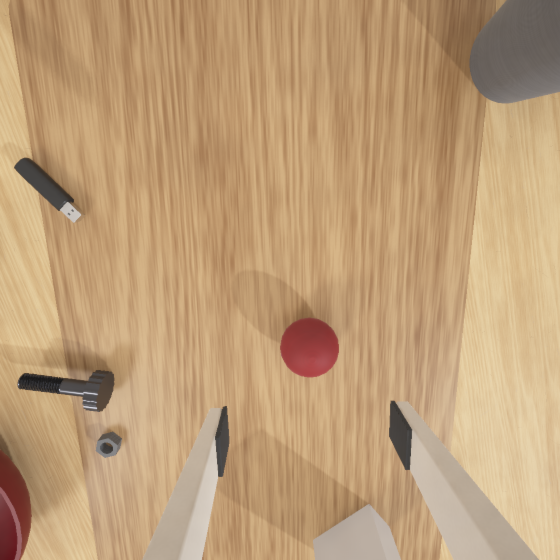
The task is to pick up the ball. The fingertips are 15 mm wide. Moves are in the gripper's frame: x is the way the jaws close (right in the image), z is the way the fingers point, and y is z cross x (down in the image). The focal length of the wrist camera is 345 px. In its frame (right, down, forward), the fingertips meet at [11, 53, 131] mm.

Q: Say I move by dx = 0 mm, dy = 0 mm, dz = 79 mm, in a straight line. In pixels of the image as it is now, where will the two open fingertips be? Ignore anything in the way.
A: [245, 342] and [347, 338]

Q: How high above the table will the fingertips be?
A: 53 mm

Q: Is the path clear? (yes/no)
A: yes
